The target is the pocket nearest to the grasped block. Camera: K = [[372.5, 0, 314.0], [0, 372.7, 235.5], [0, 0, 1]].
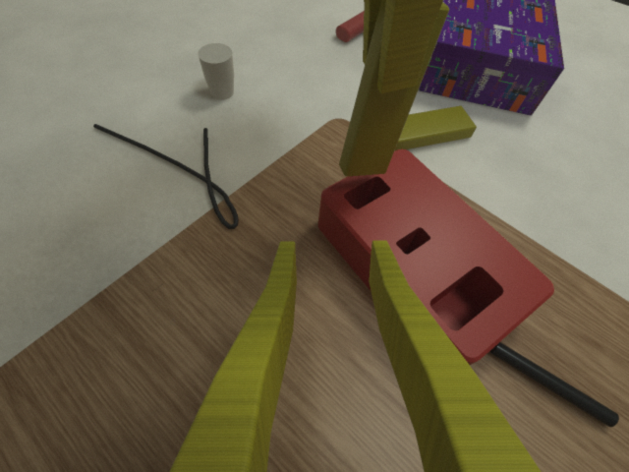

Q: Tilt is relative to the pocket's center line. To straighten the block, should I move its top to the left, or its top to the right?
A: Top to the left
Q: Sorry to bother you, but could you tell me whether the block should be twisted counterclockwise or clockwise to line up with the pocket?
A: Counterclockwise
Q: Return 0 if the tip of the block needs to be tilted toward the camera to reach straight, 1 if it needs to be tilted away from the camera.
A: 1
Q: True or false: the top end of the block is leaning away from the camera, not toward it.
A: True
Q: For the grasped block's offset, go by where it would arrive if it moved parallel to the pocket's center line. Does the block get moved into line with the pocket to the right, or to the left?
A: right
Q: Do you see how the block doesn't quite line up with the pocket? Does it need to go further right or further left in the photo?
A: It needs to go further right.
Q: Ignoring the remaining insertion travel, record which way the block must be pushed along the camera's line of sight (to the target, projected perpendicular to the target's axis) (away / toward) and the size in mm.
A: Toward, 5.8 mm
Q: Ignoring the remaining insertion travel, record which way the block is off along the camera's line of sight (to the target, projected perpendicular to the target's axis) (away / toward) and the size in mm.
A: Away, 5.8 mm
